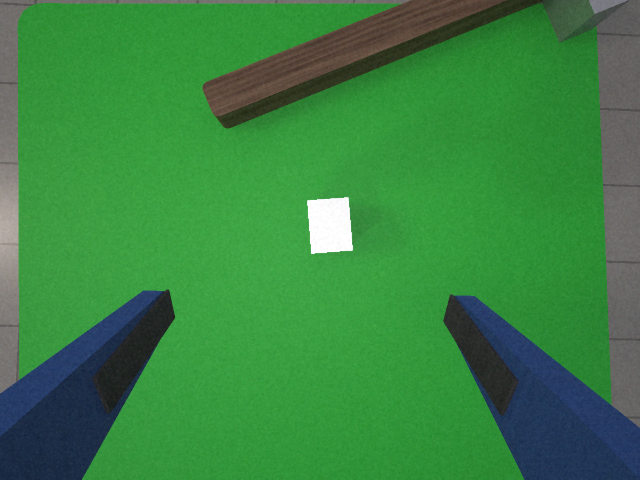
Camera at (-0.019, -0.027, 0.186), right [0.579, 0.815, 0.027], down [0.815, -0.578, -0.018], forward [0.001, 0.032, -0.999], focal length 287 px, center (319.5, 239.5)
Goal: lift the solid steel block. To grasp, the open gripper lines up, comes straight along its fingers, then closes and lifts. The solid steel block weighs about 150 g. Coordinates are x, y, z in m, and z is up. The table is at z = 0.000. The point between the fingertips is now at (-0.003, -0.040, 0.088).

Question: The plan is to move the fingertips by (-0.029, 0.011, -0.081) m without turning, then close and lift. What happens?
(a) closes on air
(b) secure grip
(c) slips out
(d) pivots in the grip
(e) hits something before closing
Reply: b

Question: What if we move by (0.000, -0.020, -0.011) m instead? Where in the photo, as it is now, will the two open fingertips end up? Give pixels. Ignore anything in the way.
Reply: (141, 329) and (390, 333)

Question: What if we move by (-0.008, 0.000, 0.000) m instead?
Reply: (159, 284) and (432, 289)

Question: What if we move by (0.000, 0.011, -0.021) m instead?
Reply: (220, 277) and (444, 281)

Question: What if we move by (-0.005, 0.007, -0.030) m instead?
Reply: (212, 270) and (420, 274)
